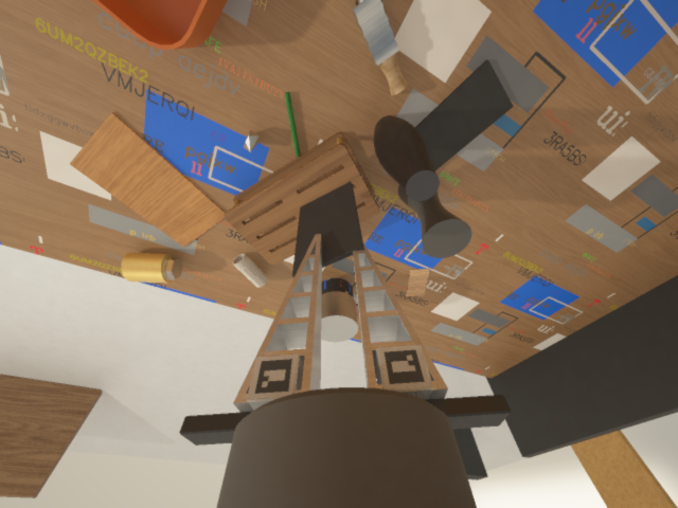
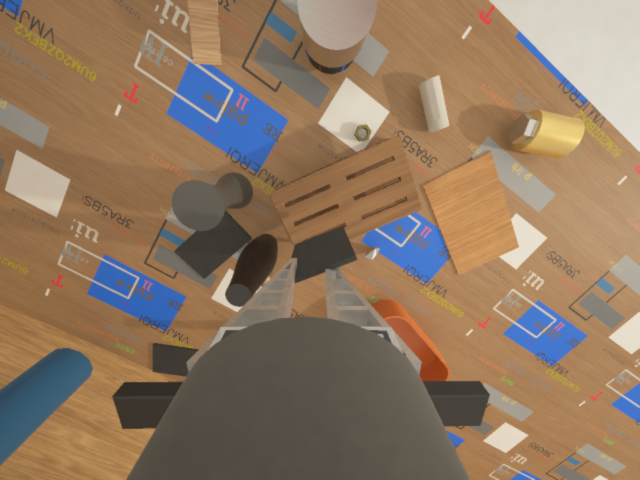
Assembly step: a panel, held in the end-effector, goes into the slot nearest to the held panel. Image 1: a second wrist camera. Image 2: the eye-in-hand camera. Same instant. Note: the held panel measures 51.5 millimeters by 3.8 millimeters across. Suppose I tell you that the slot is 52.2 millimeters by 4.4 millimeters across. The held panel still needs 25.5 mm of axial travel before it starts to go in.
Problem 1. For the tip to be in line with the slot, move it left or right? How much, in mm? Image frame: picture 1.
left, 6 mm
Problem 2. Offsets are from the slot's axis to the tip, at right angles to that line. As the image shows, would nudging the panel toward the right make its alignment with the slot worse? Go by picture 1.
Yes
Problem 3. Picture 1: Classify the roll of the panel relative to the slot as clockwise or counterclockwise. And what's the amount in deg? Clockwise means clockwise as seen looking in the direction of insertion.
clockwise, 1°
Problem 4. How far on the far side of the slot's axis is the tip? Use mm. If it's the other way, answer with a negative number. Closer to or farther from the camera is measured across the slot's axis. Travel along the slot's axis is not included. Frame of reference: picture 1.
3
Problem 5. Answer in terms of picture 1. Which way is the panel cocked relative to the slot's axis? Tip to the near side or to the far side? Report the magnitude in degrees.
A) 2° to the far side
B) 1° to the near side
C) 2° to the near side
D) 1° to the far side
C
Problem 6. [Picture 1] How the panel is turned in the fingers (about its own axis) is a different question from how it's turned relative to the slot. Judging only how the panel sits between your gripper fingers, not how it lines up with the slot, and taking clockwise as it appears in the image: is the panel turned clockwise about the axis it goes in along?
No
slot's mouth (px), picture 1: [319, 179]
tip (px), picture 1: [325, 196]
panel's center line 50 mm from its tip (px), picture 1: [326, 229]
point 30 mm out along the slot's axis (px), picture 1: [318, 194]
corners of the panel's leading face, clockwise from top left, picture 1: [300, 207], [350, 180], [352, 184], [302, 210]
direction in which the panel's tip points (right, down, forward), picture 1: [-0.05, -0.66, 0.75]
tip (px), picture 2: [319, 236]
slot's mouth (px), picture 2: [323, 233]
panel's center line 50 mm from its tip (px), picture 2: [319, 253]
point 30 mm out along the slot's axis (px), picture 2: [324, 242]
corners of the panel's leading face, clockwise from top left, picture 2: [295, 244], [342, 225], [344, 228], [296, 247]
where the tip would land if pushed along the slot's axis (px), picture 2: [319, 229]
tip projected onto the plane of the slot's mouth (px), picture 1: [325, 183]
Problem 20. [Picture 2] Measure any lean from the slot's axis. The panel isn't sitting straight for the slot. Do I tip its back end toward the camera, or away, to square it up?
Away
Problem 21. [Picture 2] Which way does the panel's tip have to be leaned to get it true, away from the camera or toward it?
Toward
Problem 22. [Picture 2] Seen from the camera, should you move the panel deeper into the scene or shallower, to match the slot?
Deeper
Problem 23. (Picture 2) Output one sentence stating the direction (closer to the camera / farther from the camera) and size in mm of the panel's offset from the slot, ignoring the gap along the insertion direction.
The panel is 5 mm closer to the camera.
